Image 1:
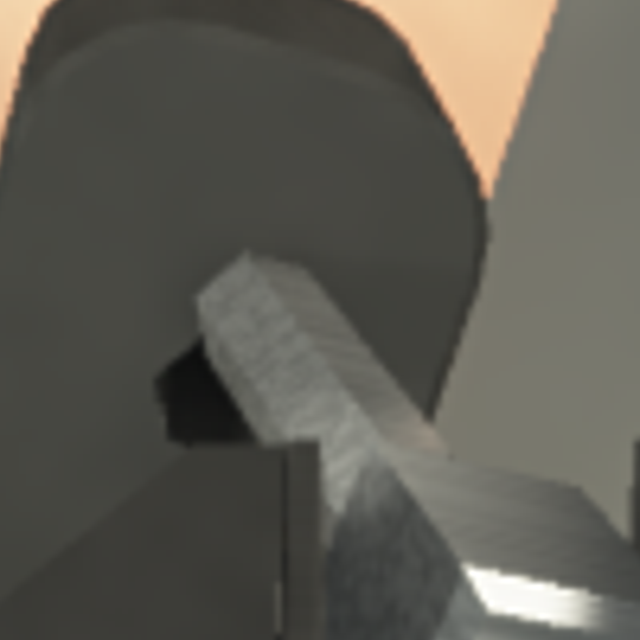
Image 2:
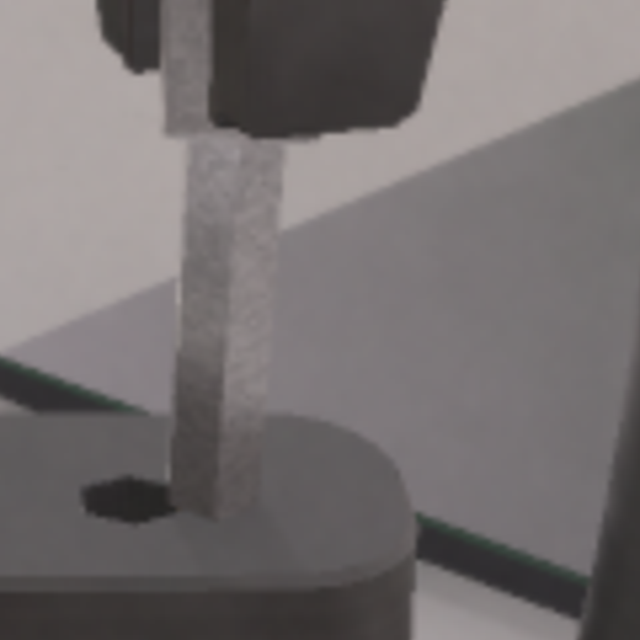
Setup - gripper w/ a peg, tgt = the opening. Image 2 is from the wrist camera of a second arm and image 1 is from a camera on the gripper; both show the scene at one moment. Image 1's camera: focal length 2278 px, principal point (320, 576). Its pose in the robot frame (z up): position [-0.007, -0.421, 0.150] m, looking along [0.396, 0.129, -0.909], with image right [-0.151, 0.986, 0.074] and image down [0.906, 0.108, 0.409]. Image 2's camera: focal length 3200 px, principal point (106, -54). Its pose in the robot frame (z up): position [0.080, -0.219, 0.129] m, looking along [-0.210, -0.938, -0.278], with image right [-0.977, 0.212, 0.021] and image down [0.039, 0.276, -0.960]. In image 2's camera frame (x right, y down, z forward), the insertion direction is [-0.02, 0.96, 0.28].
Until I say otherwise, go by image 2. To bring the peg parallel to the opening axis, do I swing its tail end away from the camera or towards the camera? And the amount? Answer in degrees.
Away, 12 deg

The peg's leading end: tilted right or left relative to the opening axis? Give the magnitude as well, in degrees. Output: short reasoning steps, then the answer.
Leading end at (211, 489)
20 mm back along its center line: (228, 240)
If it were straight, that would be at (221, 211)
The difference has a component of 7.6 px right
At about 15.35 px/mm, that's 7.6 / 15.35 = 0.5 mm
Its tail end leans asin(0.5 / 20) = 1° that way, so its leading end points left
Answer: Left, 1 deg

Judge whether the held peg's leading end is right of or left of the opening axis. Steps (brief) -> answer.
Leading end at (211, 489), opening at (130, 499)
Gap along the axis ≈ 0.9 mm
Pushed straight in, it lands at (211, 500)
Its miss has a component of 80.7 px right
Scale that way ≈ 14.8 px/mm
Offset = 80.7 / 14.8 = 5.5 mm
Answer: Right
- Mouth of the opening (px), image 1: (220, 398)
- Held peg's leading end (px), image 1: (256, 313)
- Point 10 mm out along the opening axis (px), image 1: (227, 465)
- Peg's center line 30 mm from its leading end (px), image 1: (430, 560)
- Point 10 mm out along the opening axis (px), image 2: (134, 362)
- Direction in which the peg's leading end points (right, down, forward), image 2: [-0.04, 0.88, 0.47]
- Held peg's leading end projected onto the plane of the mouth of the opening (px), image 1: (255, 308)

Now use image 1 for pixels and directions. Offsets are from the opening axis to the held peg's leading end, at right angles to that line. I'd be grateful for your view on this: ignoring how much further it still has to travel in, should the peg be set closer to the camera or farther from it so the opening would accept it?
farther

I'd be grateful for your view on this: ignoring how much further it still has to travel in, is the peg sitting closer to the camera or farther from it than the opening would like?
closer
